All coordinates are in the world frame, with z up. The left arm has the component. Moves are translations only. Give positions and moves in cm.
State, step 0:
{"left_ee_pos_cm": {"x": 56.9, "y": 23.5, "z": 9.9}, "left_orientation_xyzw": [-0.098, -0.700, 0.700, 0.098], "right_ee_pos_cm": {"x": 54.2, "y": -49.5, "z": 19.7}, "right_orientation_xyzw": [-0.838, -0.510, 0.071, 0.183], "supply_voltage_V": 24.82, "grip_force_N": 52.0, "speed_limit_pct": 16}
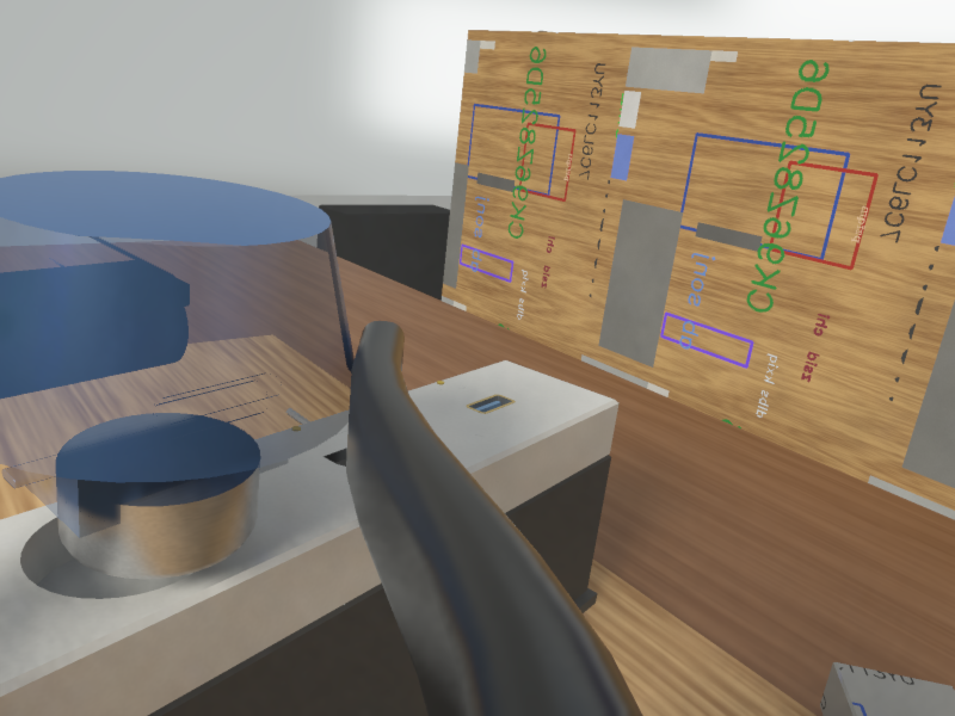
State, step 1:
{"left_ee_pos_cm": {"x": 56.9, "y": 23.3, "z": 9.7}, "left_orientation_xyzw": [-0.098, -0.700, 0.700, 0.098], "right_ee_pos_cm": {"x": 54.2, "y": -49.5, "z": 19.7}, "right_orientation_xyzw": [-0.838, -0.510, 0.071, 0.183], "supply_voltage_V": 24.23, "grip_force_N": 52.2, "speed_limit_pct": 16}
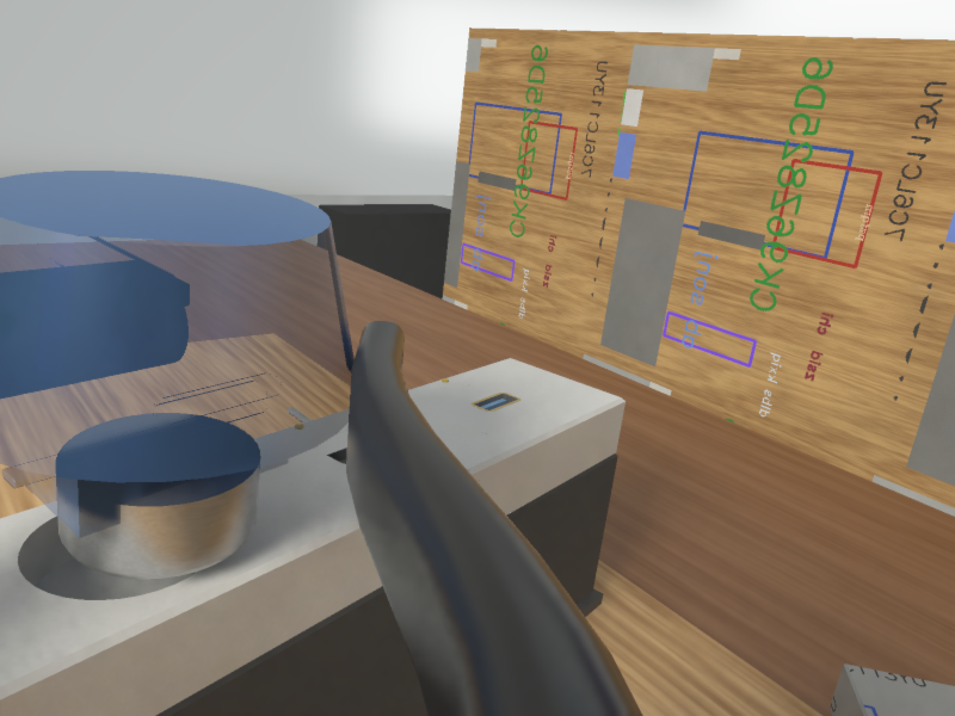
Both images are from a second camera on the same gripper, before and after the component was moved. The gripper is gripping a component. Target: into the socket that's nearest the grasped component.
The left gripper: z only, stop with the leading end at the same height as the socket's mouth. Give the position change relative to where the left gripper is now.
{"x": 0.0, "y": 0.0, "z": -0.3}
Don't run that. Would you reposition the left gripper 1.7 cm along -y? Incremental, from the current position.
{"x": 0.0, "y": -1.7, "z": 0.0}
